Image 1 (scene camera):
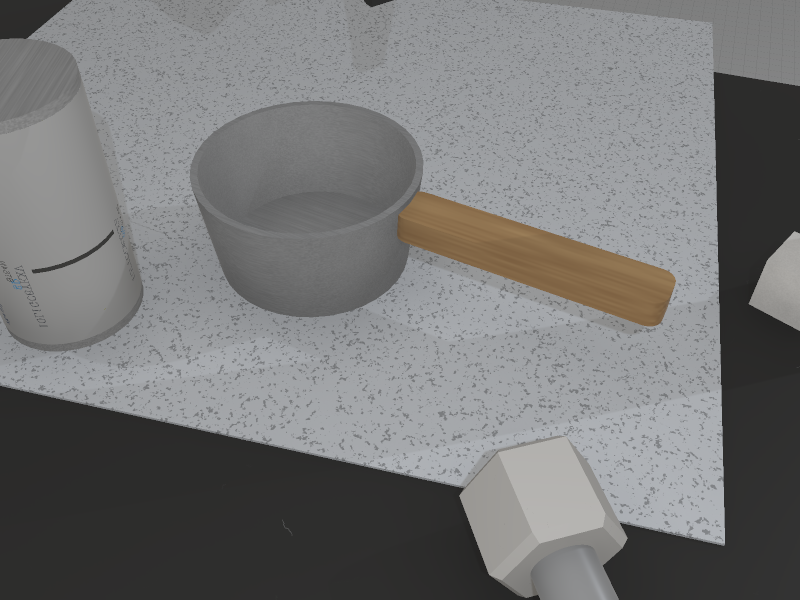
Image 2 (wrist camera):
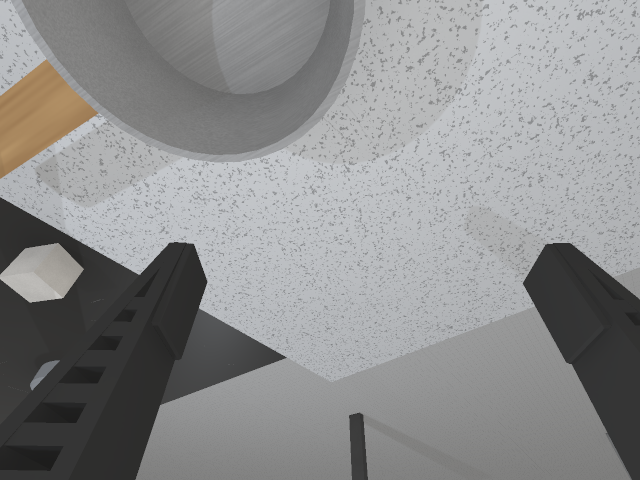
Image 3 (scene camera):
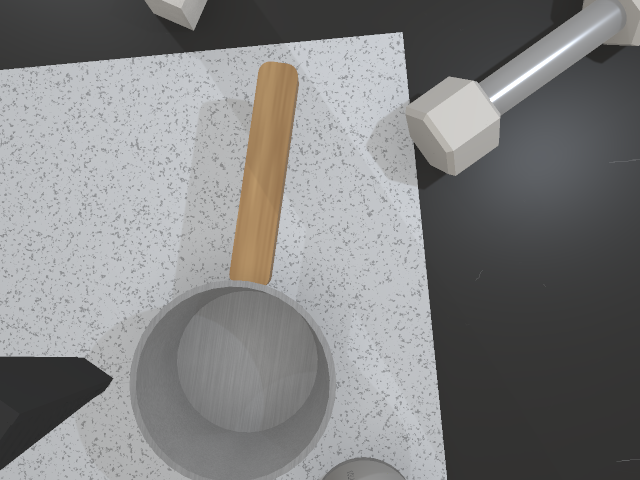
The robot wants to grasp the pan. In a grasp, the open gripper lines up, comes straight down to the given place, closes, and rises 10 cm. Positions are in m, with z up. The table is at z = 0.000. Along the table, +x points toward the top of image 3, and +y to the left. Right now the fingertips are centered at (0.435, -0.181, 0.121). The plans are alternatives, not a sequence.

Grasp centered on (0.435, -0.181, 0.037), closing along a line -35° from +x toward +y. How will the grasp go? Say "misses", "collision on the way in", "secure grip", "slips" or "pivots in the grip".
collision on the way in

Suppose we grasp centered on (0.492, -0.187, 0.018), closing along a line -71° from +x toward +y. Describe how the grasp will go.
A finger hits the pan on the way in.

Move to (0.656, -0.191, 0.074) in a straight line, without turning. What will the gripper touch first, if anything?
Nothing

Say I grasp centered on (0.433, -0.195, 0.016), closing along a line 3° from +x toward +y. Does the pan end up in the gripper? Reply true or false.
false
